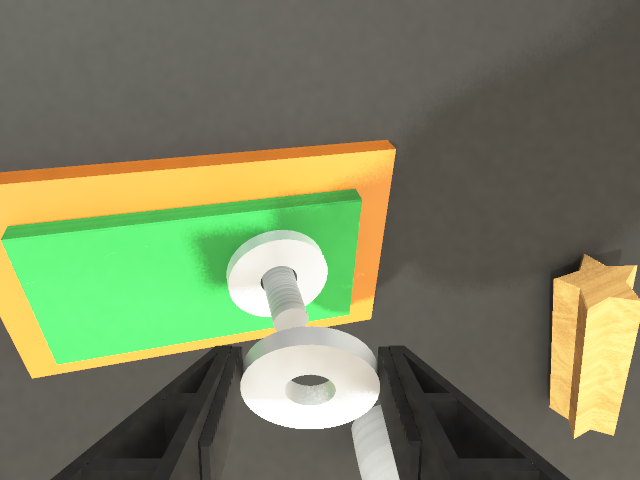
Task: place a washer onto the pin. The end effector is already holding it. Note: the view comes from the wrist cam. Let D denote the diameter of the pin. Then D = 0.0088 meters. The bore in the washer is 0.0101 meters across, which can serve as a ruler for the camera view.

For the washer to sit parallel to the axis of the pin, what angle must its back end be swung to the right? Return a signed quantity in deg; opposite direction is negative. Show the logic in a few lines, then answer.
Leading end at (310, 370)
10 mm back along its center line: (310, 416)
If it were straight, that would be at (323, 414)
The difference has a component of 13.2 px to the left
At about 5.39 px/mm, that's 13.2 / 5.39 = 2.4 mm
Its back end leans asin(2.4 / 10) = 14° that way, so its leading end points to the right
Answer: +14
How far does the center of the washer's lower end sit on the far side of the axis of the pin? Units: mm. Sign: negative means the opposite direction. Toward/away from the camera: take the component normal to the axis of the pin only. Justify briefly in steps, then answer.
Leading end at (310, 370), pin at (291, 321)
Gap along the axis ≈ 19.1 mm
Pushed straight on, it lands at (290, 305)
Its miss has a component of 15.5 px nearer to the camera
Scale that way ≈ 2.86 px/mm
Offset = 15.5 / 2.86 = 5.4 mm
Answer: -5.4
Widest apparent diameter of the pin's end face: 36 px
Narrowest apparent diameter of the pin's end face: 24 px
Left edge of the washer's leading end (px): (245, 378)
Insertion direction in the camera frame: [-0.25, -0.56, 0.79]
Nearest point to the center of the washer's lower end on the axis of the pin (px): (310, 387)
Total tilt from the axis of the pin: 14 deg
